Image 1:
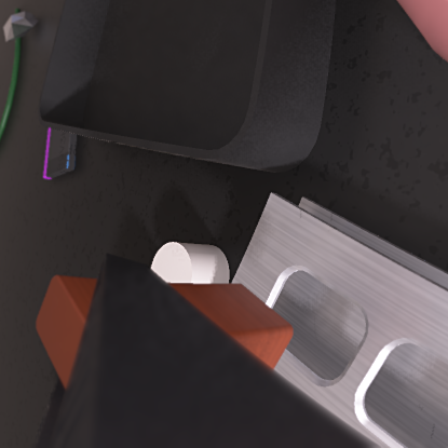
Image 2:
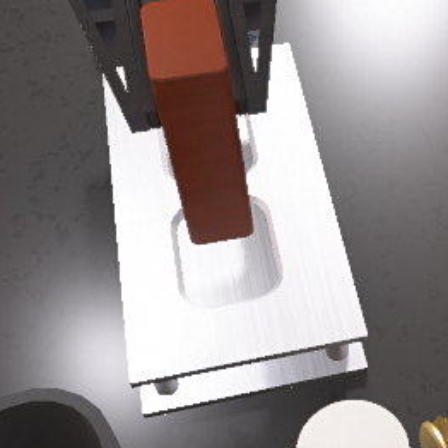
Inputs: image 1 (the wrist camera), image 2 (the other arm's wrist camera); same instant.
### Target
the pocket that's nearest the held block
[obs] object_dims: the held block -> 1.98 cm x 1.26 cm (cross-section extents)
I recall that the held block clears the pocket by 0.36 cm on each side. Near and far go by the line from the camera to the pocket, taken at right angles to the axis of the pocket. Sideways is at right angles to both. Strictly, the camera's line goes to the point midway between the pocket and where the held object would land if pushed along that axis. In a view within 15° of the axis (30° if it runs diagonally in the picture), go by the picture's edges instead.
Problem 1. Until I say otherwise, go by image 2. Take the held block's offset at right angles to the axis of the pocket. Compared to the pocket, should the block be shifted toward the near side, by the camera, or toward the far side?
Toward the far side, 1.8 mm.
